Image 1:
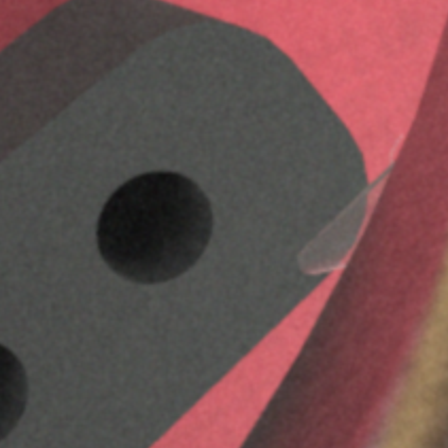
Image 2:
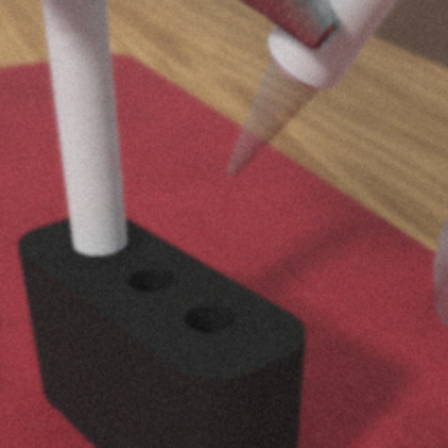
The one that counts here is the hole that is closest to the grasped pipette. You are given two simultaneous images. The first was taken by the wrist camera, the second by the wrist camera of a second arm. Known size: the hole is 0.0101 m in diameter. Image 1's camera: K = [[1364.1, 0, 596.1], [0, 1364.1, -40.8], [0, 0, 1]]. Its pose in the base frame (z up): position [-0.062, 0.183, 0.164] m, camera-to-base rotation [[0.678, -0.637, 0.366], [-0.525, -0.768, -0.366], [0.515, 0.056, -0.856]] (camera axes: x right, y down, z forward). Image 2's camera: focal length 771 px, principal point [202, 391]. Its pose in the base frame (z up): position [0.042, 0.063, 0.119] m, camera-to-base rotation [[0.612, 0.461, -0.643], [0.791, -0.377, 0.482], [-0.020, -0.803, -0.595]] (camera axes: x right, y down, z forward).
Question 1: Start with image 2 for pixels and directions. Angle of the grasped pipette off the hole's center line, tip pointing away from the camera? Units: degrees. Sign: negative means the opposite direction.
18
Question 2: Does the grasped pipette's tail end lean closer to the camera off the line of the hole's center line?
Yes
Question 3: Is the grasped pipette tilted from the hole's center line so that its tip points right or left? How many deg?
Left, 28 degrees
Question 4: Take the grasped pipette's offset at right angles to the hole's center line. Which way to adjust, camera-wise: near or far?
Far.
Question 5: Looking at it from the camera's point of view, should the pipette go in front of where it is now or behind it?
behind
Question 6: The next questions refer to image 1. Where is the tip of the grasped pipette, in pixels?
[308, 261]
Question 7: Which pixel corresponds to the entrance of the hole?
[155, 227]
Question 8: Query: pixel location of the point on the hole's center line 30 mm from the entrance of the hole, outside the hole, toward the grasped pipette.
[258, 323]
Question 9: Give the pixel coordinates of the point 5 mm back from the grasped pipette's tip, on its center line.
[348, 240]
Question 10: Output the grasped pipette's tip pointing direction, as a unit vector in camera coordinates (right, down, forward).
[-0.67, 0.42, 0.61]
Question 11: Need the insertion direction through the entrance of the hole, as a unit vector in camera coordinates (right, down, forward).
[-0.51, -0.06, 0.86]
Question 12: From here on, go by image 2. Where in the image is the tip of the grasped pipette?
[231, 172]
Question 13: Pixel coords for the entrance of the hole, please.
[210, 318]
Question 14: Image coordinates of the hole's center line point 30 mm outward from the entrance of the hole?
[208, 165]
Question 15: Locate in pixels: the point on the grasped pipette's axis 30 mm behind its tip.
[334, 12]
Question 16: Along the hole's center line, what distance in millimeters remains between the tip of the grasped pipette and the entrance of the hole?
30 mm
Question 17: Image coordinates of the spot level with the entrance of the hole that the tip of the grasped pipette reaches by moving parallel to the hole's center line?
[231, 328]
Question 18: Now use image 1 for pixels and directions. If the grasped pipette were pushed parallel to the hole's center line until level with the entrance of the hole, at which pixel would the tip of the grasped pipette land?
[195, 179]
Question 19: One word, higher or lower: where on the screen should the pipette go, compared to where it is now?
lower
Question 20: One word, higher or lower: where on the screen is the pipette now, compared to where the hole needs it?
higher
